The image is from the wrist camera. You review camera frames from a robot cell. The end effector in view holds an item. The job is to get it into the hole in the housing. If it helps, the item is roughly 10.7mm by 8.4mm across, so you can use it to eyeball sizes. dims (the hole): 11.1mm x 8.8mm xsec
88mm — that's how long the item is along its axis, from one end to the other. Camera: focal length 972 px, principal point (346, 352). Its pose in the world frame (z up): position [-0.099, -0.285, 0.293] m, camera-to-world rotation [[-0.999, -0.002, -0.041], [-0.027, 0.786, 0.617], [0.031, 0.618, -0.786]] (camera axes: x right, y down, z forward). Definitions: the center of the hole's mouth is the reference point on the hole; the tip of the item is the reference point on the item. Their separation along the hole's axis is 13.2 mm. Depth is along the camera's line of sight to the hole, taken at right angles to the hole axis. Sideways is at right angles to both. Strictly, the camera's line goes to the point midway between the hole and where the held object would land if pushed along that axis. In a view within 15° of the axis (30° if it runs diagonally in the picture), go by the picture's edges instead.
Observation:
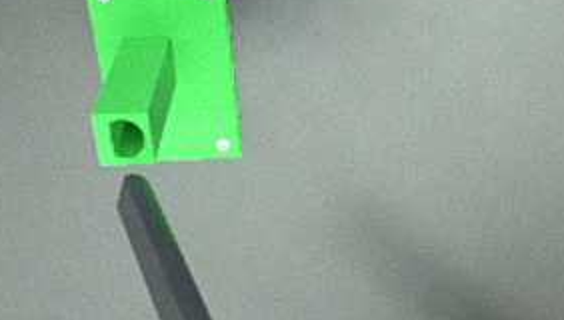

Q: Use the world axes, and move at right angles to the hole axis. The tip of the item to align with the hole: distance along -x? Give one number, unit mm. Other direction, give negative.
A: -3.0

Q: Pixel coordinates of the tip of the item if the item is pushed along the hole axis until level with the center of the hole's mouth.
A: (138, 169)

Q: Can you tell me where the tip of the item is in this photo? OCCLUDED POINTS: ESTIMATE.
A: (131, 193)

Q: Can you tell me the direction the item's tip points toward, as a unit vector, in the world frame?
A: [0.33, -0.01, -0.94]

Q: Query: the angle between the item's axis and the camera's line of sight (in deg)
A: 30

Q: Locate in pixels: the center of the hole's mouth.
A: (123, 139)

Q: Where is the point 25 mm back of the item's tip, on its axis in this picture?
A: (152, 243)

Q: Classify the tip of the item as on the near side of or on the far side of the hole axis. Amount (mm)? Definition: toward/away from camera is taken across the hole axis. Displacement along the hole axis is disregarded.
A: 6.8 mm to the far side

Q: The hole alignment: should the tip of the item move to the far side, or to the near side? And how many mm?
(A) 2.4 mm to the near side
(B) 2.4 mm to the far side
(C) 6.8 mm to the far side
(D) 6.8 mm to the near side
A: D

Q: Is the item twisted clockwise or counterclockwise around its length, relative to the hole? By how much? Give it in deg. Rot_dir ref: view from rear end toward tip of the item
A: 22° clockwise

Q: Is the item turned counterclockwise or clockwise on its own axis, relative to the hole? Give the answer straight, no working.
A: clockwise

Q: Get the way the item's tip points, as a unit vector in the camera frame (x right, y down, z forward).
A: [-0.36, -0.59, 0.72]
